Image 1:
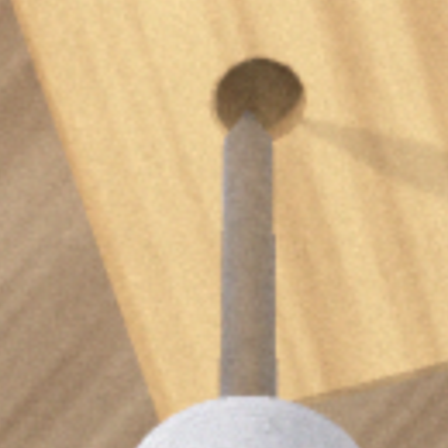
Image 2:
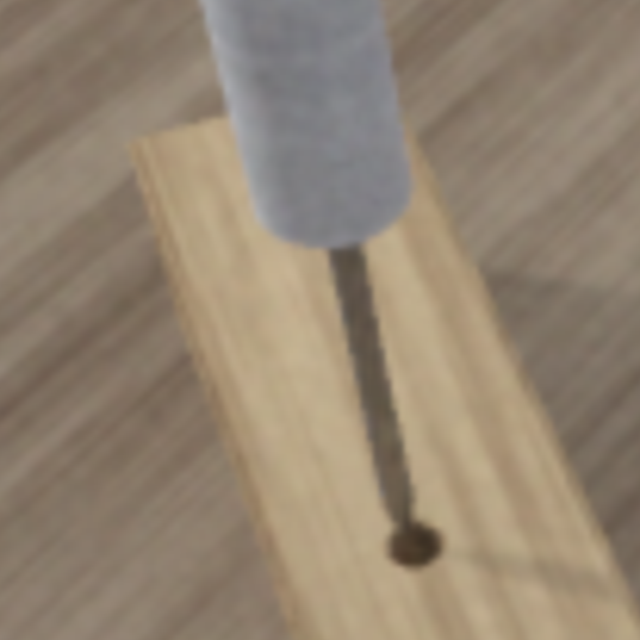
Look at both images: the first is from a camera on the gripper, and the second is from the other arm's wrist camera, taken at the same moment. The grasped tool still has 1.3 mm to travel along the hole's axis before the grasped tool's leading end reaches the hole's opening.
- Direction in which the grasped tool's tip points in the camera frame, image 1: [0.00, -0.57, 0.82]
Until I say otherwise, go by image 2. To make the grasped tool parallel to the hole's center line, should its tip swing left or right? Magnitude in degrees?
0°
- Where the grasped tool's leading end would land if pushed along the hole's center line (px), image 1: (248, 102)
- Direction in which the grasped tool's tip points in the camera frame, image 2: [-0.03, 0.64, 0.77]
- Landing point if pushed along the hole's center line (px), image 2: (407, 543)
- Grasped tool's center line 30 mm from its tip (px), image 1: (248, 425)
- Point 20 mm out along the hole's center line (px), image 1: (262, 296)
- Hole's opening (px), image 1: (260, 103)
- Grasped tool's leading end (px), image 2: (405, 533)
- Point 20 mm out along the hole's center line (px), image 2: (380, 373)
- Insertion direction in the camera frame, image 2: [-0.03, 0.64, 0.77]
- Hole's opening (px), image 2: (415, 543)
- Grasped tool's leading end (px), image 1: (248, 114)
